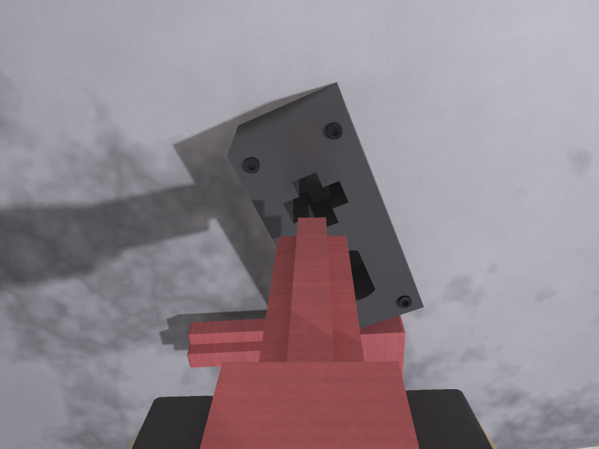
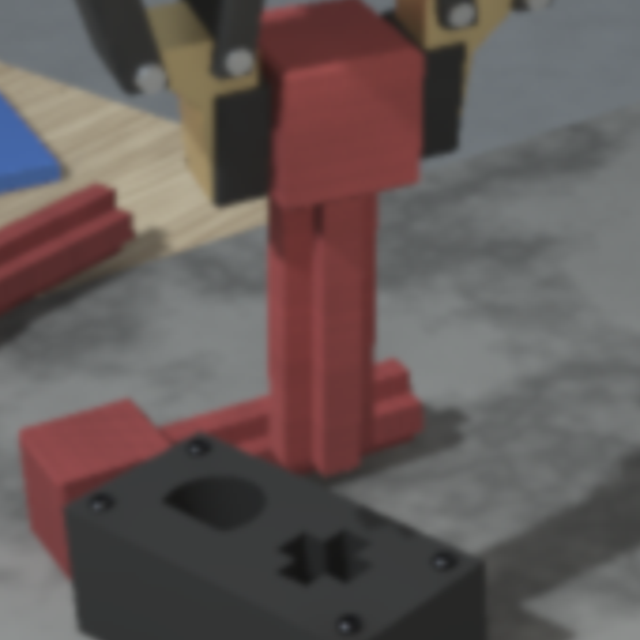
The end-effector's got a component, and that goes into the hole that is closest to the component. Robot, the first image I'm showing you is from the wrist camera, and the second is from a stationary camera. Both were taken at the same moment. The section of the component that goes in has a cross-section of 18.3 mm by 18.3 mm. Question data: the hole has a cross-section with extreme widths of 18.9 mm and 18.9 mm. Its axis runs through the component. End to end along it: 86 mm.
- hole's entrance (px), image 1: (315, 202)
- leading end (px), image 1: (312, 247)
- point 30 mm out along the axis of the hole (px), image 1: (320, 254)
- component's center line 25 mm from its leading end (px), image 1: (312, 298)
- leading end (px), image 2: (321, 447)
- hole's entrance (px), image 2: (324, 557)
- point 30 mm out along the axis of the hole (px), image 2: (315, 423)
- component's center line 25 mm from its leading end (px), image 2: (321, 335)
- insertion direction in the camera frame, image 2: [0.00, 0.88, 0.47]
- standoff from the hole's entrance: 23.0 mm
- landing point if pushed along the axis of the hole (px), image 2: (328, 549)
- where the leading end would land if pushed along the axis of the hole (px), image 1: (310, 209)
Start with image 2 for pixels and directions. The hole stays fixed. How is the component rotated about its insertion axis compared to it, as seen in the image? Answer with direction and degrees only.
clockwise 22 degrees
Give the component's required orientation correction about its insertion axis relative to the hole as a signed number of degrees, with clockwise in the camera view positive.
-22°
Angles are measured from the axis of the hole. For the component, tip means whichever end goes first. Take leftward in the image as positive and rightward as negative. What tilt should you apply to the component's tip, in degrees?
-3°
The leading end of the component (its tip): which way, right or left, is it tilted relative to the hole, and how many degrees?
Left, 3°
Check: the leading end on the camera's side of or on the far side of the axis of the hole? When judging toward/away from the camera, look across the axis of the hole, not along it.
far side
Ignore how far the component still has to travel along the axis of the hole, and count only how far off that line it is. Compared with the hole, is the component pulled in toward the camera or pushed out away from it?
Pushed out
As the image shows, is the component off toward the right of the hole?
Yes
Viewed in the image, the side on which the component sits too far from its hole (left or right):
Right
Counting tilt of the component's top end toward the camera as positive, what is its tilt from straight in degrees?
3°
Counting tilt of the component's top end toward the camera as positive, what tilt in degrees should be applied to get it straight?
-3°
